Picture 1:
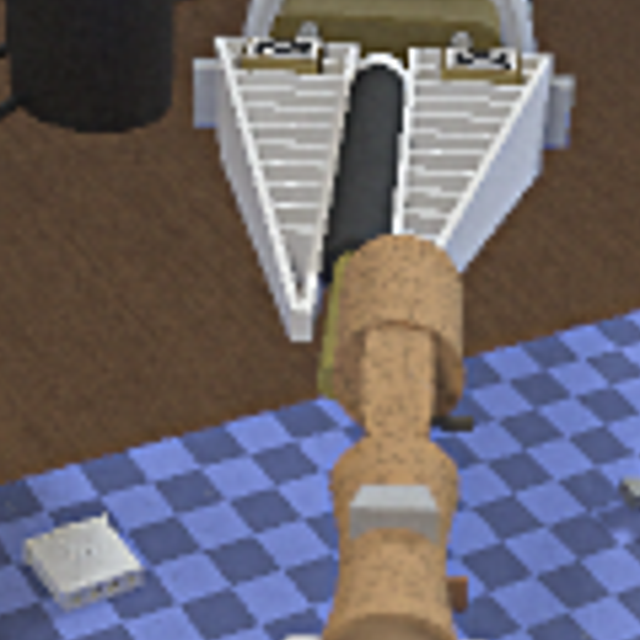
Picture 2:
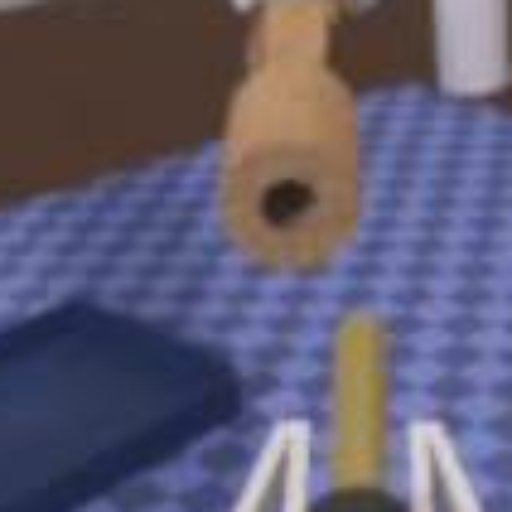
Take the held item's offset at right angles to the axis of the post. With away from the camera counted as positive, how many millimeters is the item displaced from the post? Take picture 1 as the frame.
-17 mm
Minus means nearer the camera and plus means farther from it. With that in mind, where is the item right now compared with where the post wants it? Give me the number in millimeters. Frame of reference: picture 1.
-17 mm
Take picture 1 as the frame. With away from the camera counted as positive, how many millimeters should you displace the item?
17 mm
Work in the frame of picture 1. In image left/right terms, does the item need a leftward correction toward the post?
Yes
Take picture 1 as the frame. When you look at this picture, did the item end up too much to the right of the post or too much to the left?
right
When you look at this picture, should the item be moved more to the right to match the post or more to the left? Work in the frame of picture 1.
left
